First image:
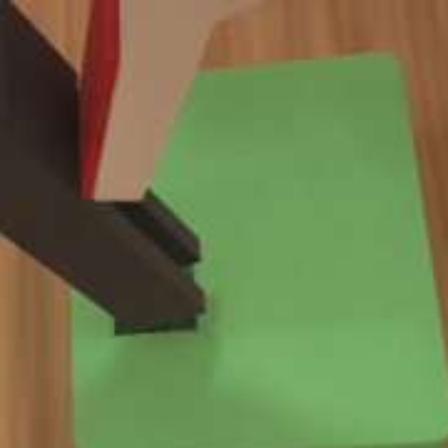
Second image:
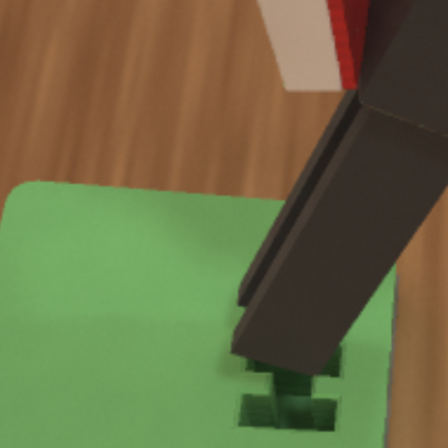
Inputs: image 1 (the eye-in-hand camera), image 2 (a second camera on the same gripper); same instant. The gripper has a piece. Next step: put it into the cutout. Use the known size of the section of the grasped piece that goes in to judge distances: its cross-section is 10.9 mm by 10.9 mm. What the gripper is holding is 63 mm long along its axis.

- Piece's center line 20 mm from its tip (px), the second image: (337, 232)
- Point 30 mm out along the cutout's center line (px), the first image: (152, 152)
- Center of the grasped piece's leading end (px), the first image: (167, 287)
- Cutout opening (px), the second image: (291, 383)
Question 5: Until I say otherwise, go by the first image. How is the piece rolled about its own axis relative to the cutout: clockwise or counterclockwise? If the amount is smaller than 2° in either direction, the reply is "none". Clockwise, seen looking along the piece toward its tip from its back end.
none
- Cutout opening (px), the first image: (153, 296)
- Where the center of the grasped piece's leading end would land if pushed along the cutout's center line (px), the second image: (279, 356)
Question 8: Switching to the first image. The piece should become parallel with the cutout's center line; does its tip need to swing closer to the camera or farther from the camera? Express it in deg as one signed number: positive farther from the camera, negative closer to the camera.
-16.0
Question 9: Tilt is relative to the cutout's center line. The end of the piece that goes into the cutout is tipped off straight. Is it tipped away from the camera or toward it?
away
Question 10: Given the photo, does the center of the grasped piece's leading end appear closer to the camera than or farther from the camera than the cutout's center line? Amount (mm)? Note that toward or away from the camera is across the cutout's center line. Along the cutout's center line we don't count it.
3.6 mm closer
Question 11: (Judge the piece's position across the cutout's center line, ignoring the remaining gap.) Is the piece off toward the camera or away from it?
toward
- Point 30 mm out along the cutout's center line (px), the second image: (275, 275)
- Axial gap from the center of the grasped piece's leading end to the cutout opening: 6.9 mm
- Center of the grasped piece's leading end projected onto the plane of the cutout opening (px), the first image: (167, 316)
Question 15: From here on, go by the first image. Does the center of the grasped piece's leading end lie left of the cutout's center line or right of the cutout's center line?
Right
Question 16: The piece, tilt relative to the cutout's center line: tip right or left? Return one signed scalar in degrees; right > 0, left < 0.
21.5
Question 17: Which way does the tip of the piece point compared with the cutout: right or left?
Right
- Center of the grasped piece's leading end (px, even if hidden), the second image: (275, 334)
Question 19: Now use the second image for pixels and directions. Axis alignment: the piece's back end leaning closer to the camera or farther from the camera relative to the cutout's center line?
Farther
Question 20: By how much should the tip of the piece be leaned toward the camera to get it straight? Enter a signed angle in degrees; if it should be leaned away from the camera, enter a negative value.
-9.3°
